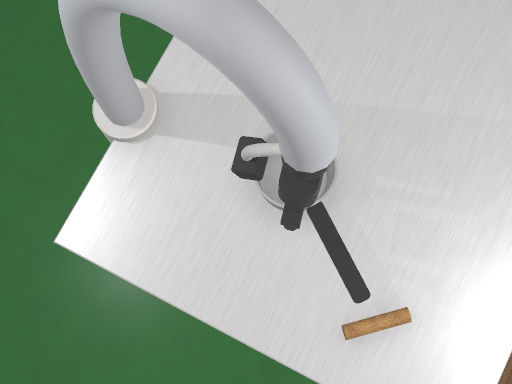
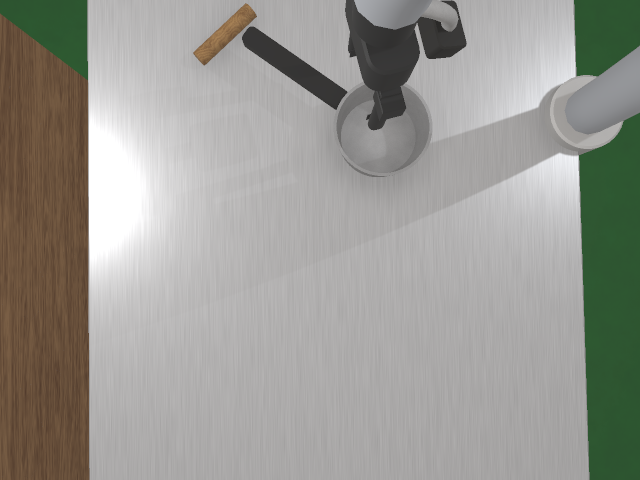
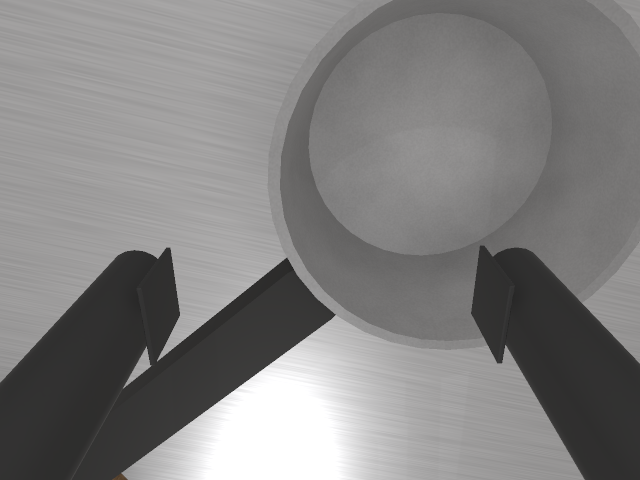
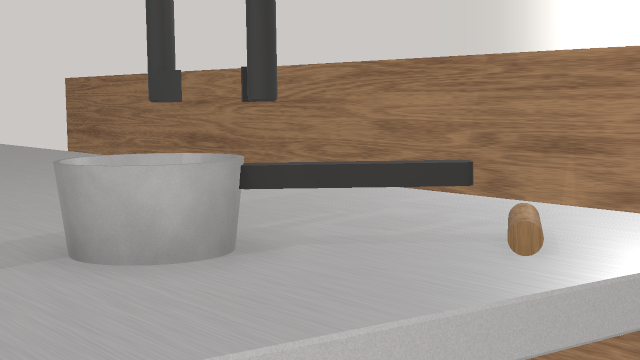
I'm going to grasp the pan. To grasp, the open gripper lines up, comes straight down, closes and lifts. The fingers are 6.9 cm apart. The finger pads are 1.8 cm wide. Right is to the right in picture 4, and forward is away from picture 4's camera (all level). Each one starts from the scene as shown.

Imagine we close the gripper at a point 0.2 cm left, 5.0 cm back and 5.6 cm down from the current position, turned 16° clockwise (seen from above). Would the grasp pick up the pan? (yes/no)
yes

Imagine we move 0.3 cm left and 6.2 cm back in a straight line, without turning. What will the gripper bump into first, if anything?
Nothing
